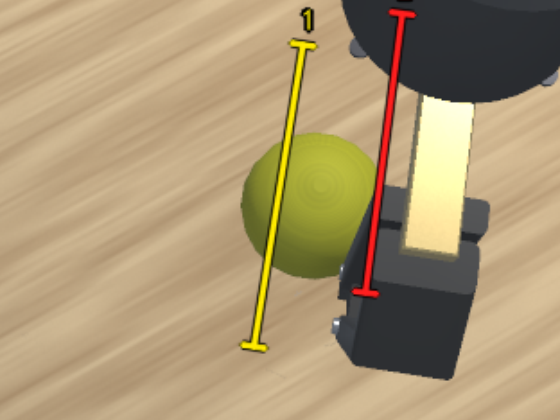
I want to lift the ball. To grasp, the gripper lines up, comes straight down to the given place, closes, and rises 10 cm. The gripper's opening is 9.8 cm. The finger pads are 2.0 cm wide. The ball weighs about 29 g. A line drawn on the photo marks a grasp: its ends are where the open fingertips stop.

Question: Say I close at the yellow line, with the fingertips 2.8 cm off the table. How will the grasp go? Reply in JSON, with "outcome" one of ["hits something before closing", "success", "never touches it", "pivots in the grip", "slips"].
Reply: {"outcome": "success"}
